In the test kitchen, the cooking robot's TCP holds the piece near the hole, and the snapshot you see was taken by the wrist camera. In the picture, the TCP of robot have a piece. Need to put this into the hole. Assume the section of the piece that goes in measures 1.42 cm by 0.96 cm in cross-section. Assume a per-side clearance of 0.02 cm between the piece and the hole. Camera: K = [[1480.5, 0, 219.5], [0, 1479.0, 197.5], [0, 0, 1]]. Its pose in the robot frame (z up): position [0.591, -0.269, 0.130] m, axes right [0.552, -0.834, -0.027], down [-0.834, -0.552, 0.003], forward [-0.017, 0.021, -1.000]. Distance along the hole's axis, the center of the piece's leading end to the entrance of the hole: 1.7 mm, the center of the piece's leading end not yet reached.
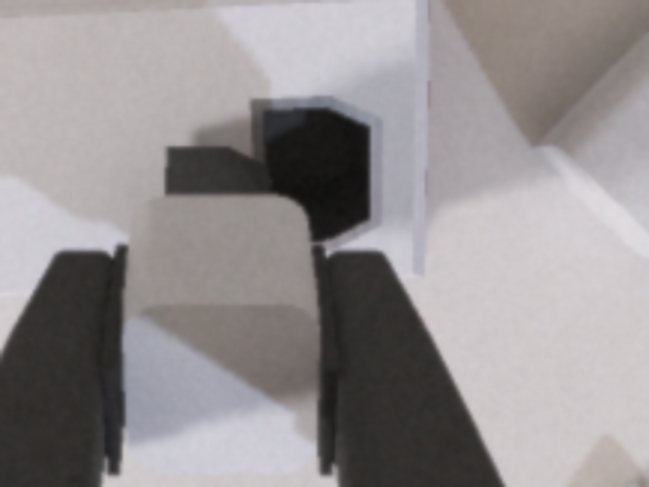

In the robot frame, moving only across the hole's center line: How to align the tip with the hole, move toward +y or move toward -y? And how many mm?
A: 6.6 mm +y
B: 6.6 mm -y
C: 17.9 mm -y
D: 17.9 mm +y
B

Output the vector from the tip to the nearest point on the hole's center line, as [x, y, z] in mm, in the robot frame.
[7.5, -6.6, 1.2]

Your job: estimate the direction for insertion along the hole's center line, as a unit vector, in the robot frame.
[0.39, 0.29, -0.87]

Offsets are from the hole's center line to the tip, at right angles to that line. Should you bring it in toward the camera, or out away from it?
In toward the camera

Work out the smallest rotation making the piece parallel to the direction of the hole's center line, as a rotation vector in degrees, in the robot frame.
[0, -1, 0]

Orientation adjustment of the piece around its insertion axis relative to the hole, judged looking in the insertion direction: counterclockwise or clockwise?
counterclockwise

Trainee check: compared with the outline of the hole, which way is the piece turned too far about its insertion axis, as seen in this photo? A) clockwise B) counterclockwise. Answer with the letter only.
A

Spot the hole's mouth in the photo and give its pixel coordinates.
(317, 175)

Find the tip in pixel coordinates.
(217, 211)

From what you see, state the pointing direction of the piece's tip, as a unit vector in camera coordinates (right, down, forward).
[-0.01, -0.48, 0.88]

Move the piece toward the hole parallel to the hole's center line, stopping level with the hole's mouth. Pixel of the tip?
(217, 202)

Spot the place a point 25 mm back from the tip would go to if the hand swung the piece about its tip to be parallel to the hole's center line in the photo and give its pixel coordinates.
(216, 363)
